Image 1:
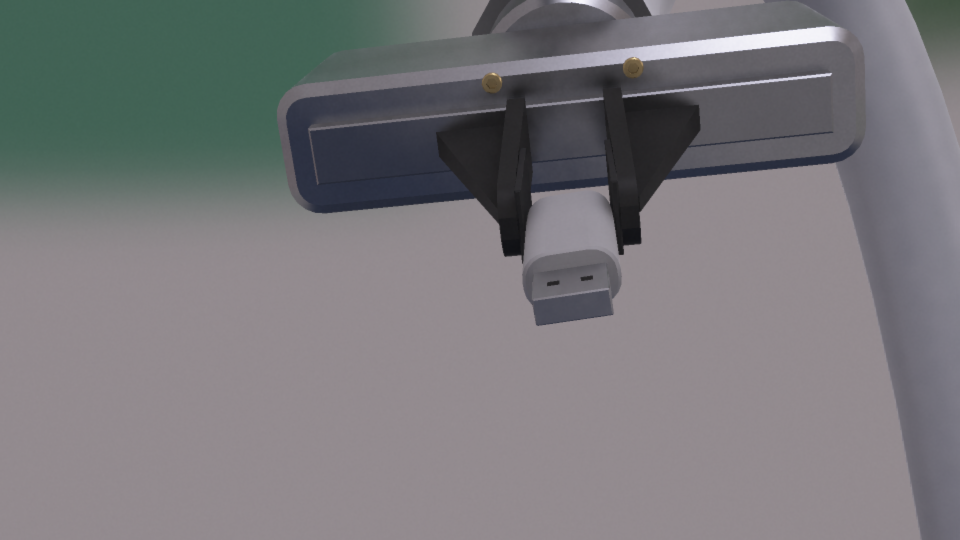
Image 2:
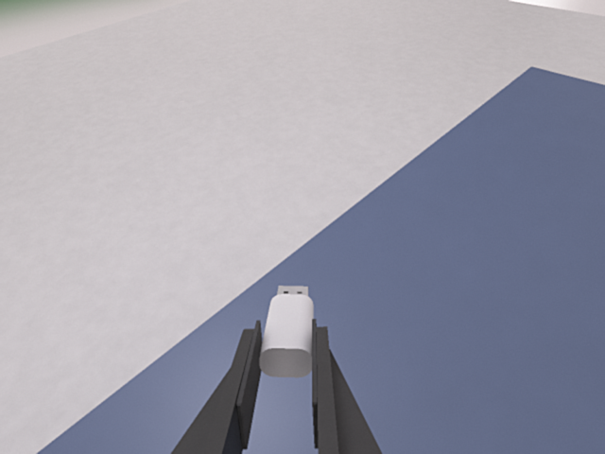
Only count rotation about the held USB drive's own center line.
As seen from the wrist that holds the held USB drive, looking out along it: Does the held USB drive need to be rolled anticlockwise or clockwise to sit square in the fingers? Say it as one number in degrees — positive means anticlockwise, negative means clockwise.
4

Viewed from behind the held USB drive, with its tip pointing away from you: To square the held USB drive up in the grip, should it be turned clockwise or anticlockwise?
anticlockwise

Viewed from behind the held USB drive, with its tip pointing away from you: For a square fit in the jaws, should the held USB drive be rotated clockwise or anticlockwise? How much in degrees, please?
anticlockwise, 4 degrees

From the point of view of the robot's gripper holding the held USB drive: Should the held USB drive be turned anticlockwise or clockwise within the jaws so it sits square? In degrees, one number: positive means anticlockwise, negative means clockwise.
4
